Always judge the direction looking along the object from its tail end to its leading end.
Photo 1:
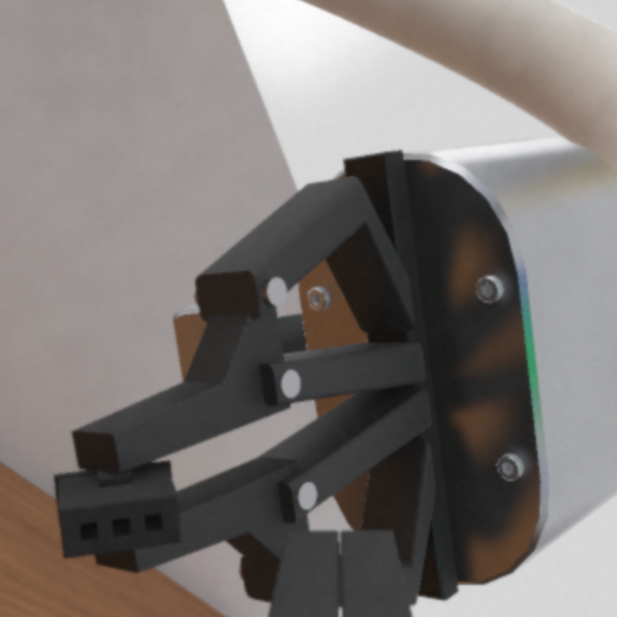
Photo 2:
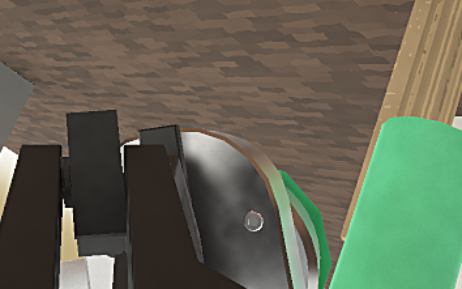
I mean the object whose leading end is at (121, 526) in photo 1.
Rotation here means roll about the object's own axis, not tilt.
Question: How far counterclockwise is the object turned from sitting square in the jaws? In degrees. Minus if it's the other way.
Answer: 4
